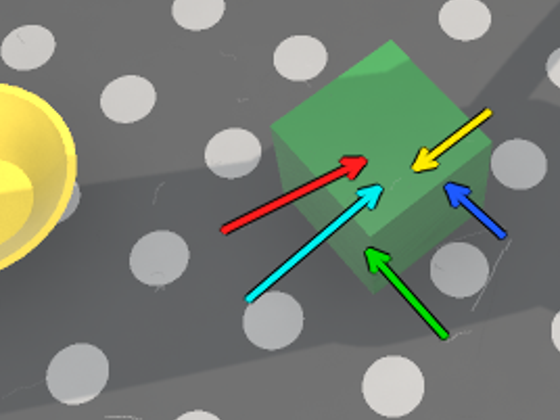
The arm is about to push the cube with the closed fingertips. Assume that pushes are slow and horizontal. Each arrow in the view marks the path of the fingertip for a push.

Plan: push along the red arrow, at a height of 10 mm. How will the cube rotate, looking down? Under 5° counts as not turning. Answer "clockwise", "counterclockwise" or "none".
clockwise
